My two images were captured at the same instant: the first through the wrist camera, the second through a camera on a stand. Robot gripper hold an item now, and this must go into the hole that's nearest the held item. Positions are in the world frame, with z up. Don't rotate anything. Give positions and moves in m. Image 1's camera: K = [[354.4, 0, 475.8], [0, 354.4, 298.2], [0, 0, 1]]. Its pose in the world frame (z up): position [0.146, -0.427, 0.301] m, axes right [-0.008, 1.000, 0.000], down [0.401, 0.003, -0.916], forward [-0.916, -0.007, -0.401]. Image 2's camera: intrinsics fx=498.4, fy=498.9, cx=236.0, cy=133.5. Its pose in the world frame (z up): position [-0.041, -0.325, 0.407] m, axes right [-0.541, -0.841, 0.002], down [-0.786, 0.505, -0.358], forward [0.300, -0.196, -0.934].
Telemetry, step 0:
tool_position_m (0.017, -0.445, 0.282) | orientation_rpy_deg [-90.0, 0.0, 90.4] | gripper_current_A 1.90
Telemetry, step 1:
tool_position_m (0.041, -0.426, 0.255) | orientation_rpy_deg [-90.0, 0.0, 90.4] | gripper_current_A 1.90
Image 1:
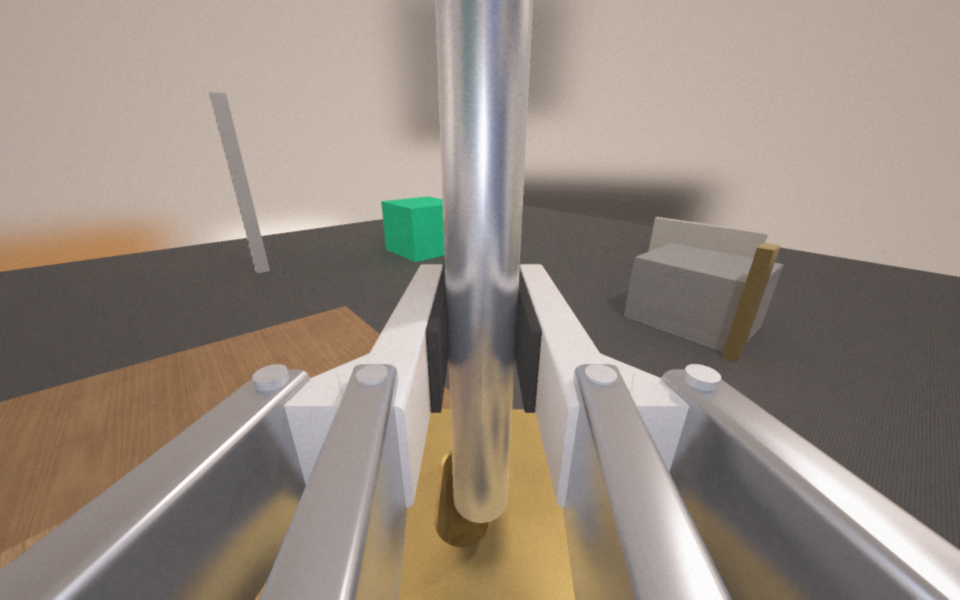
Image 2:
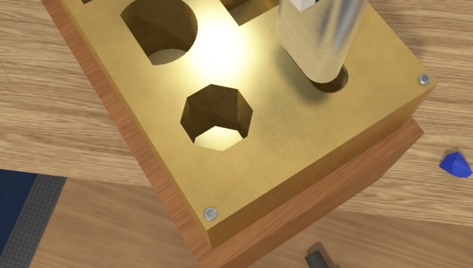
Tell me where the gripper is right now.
(0.041, -0.426, 0.255)
